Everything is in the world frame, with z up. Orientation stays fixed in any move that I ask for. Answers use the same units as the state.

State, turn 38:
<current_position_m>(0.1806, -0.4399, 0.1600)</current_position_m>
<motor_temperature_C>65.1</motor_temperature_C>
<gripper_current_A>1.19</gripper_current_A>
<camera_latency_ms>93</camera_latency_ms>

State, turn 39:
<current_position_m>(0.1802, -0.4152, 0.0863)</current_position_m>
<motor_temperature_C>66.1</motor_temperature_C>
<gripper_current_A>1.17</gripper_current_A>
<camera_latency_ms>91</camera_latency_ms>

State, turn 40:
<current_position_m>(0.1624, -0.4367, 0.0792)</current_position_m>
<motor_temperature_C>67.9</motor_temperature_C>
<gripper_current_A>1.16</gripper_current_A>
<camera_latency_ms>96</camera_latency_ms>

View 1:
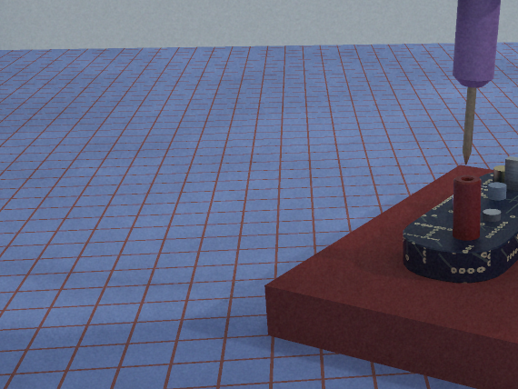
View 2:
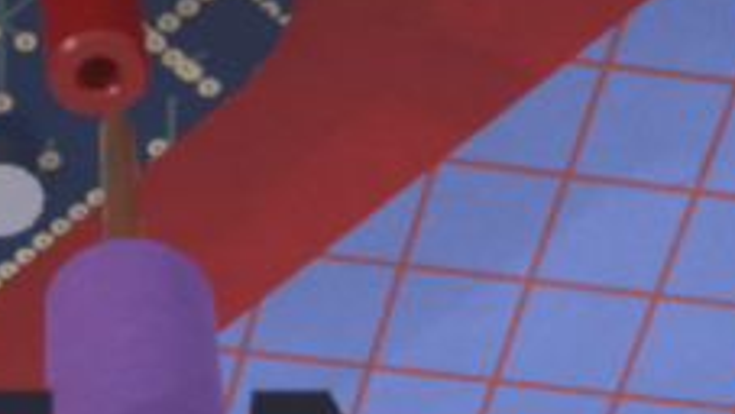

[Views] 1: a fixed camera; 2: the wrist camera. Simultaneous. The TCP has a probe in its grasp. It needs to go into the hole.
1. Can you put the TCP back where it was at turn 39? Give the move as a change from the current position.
(0.0178, 0.0215, 0.0071)
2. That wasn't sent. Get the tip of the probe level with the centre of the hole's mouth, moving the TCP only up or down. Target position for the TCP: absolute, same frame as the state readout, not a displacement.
(0.1624, -0.4367, 0.0755)
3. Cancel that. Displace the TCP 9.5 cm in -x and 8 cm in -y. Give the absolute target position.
(0.0674, -0.5167, 0.0792)
